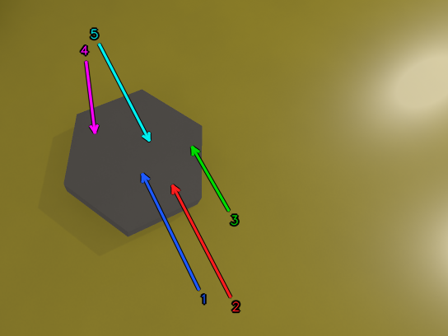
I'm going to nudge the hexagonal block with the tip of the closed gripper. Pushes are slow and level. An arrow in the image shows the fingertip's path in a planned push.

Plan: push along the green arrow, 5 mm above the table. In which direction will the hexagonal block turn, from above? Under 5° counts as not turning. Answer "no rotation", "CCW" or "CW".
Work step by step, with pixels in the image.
The push goes from [228, 210] to [192, 147].
In the image, it goes mostly up.
The center of mass is at [135, 158].
The push's line passes right of the center of mass.
Pushing up, right of the center of mass, turns it counterclockwise.
Answer: CCW
